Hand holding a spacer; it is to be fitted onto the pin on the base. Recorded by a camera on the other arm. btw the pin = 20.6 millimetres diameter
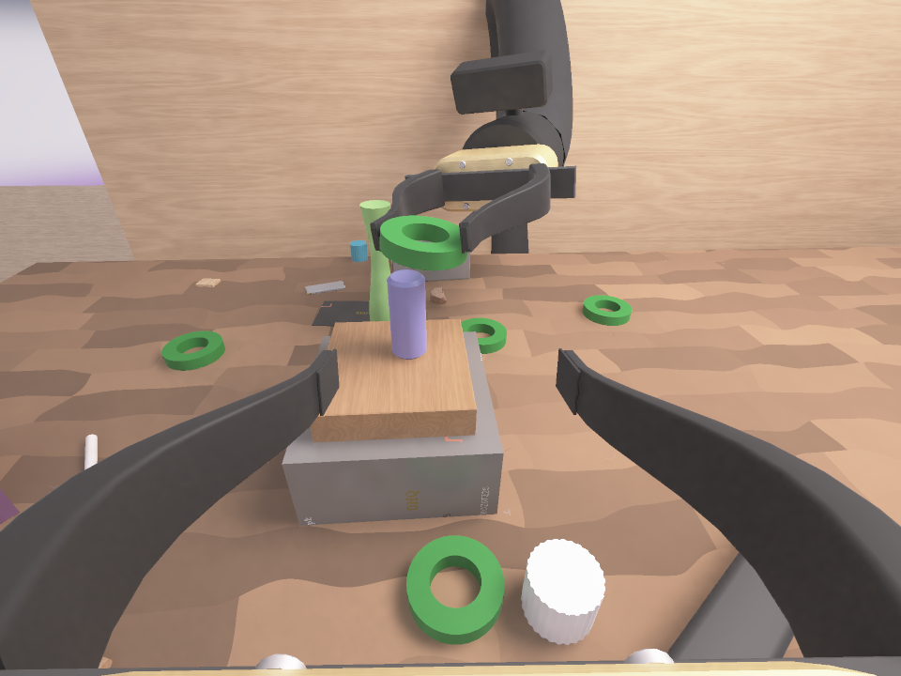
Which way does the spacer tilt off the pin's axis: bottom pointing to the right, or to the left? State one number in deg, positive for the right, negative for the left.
-7
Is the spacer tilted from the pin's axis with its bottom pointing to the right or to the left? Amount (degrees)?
7 degrees left
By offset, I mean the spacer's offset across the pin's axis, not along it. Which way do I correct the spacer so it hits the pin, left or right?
left
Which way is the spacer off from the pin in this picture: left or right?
right
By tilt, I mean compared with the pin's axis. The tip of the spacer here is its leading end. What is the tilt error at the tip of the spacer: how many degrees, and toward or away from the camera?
3° away from the camera
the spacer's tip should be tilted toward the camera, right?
yes
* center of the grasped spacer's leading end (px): x=423, y=250
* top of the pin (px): x=405, y=275
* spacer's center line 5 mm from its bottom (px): x=424, y=241
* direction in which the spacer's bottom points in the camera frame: [-0.14, 0.81, 0.58]
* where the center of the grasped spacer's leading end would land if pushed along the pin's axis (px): x=424, y=274
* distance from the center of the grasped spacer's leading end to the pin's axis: 10 mm
